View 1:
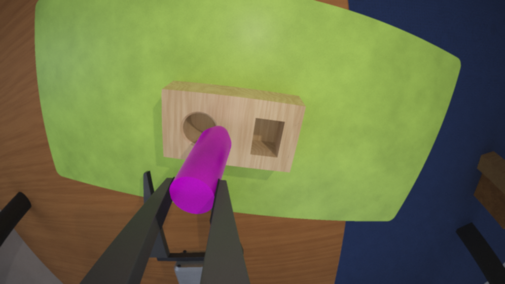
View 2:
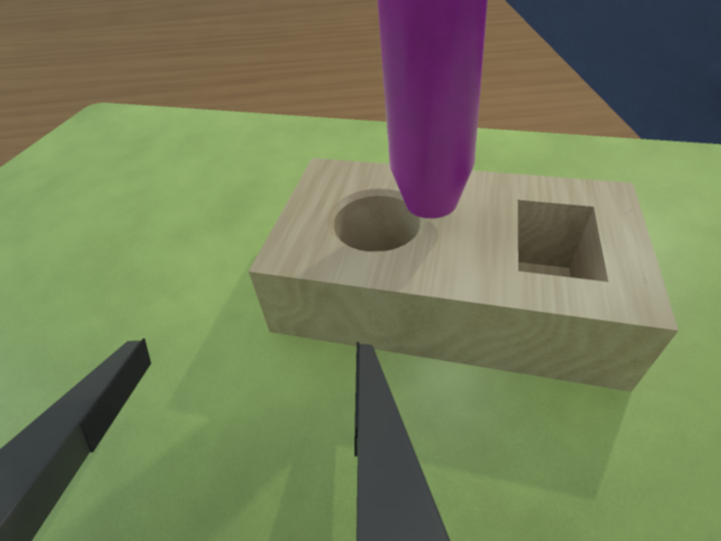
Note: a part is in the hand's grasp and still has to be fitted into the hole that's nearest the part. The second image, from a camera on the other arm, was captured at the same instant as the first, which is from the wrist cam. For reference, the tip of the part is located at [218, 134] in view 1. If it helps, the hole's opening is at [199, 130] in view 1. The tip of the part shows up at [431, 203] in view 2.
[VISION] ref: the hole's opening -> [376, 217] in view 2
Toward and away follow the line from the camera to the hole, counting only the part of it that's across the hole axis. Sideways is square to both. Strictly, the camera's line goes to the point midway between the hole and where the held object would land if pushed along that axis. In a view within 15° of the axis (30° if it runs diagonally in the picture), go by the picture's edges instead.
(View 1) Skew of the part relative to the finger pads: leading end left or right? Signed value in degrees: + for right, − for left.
3
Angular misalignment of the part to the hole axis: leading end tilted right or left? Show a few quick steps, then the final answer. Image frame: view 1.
Leading end at [218, 134]
50 mm back along its center line: [205, 164]
If it were straight, that would be at [209, 165]
The difference has a component of 4.2 px left
At about 1.42 px/mm, that's 4.2 / 1.42 = 3.0 mm
Its tail end leans asin(3.0 / 50) = 3° that way, so its leading end points right
So: Right
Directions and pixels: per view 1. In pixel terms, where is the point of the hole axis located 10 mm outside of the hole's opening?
[196, 134]
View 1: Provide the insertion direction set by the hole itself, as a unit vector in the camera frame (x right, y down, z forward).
[0.01, -0.46, 0.89]
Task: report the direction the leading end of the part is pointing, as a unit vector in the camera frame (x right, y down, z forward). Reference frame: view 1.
[0.06, -0.43, 0.90]
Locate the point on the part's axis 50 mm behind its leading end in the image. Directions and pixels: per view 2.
[431, 52]
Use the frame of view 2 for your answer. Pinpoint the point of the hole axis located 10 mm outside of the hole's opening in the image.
[375, 195]
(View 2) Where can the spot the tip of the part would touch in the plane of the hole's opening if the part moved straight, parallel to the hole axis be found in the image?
[430, 220]
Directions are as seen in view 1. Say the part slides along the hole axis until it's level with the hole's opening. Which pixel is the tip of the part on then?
[220, 131]
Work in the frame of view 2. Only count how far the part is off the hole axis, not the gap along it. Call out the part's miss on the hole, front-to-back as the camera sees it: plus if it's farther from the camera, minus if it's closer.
-1.5 mm
